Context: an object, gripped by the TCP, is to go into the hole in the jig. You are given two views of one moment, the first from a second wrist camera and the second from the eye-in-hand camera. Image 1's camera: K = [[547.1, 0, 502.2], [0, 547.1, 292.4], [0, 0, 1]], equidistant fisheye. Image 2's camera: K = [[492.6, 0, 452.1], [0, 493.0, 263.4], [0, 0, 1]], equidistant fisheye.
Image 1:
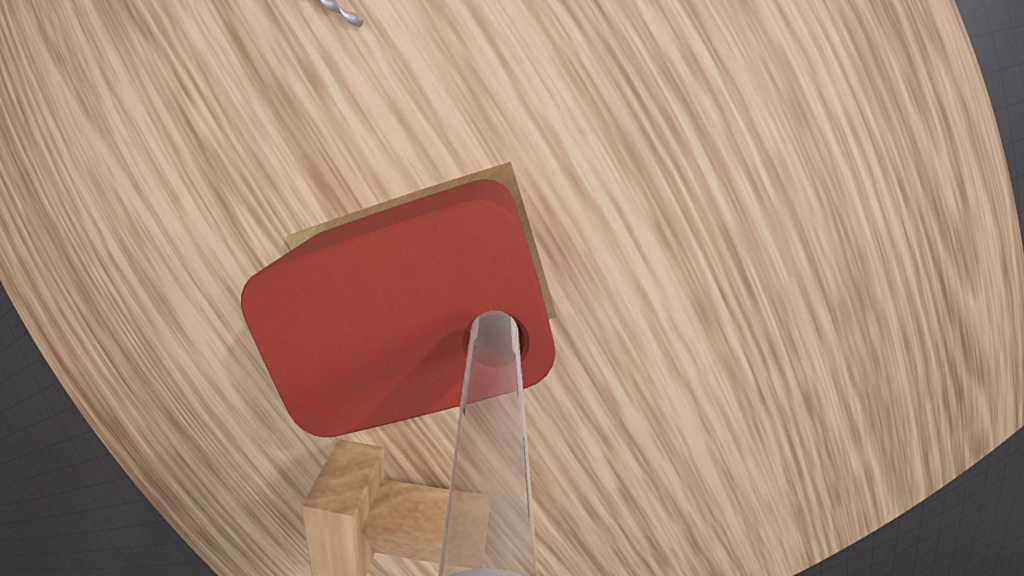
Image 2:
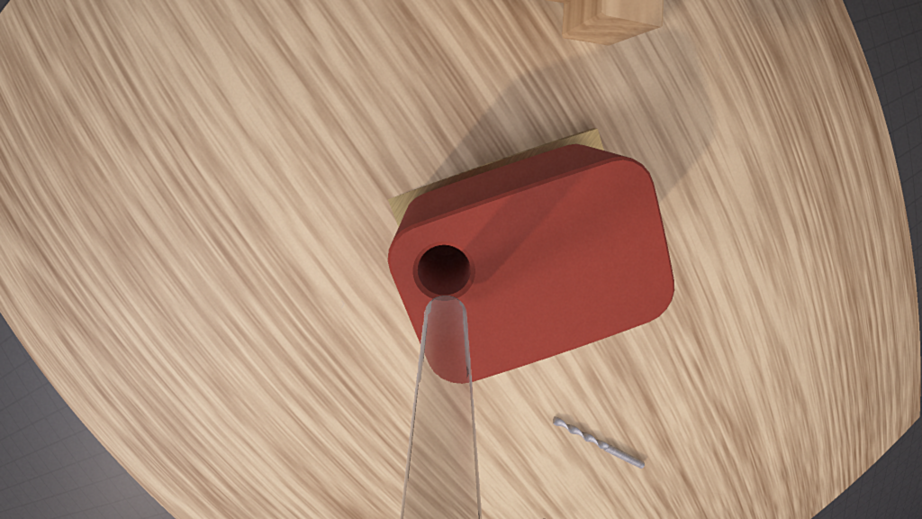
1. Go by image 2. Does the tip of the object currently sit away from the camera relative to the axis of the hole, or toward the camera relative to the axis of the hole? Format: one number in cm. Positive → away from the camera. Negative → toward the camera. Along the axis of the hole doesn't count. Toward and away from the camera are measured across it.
0.8

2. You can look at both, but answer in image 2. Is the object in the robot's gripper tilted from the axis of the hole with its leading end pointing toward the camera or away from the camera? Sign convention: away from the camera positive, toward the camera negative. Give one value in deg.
0

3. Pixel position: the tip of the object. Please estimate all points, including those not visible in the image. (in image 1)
(494, 331)

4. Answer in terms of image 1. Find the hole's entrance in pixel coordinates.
(495, 343)

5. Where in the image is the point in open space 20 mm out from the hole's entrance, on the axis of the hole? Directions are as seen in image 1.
(495, 378)

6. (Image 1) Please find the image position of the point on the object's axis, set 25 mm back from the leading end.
(493, 380)

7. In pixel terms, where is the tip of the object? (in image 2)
(445, 313)

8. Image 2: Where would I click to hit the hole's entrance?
(444, 271)

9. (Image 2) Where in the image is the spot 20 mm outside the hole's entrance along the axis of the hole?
(442, 298)

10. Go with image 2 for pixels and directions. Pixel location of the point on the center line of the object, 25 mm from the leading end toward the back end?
(444, 360)

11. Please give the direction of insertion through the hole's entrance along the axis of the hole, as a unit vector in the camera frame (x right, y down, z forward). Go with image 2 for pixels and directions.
[0.00, -0.30, 0.95]

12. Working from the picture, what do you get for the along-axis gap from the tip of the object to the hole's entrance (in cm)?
1.1 cm

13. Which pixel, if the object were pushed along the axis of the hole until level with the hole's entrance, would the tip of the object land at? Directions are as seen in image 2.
(446, 297)

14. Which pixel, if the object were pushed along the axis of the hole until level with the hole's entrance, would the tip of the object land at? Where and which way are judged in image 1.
(494, 314)

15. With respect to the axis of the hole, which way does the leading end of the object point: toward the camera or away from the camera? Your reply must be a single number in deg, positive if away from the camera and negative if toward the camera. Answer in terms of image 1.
0
